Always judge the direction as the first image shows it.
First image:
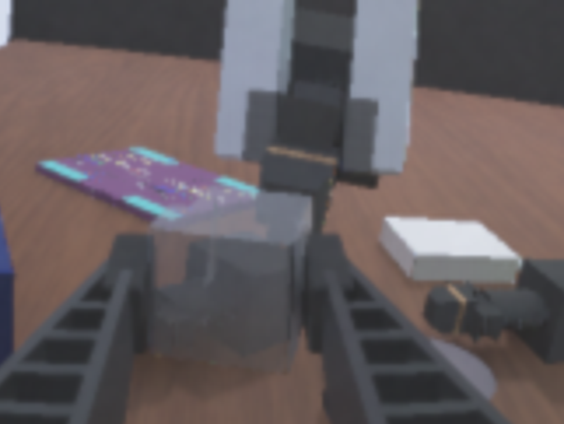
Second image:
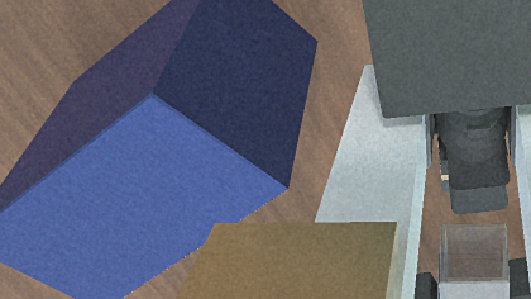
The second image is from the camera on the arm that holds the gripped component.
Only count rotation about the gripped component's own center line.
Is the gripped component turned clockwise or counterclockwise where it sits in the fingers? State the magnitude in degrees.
Clockwise, 6°
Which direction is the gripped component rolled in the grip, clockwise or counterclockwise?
Clockwise
